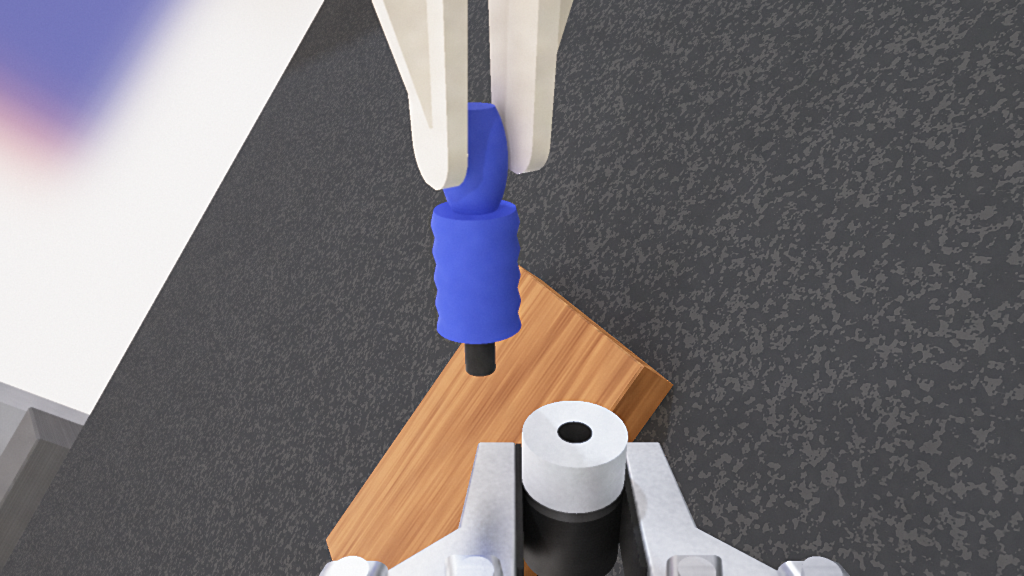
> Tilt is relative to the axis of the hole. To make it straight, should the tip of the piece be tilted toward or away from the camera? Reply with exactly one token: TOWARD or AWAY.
AWAY
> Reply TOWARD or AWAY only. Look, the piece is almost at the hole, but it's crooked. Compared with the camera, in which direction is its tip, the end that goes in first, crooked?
TOWARD
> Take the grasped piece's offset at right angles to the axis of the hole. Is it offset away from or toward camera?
Away
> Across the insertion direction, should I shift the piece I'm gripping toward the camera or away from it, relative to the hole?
I should shift it toward the camera.
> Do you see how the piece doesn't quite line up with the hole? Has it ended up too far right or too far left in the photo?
It's ended up too far left.
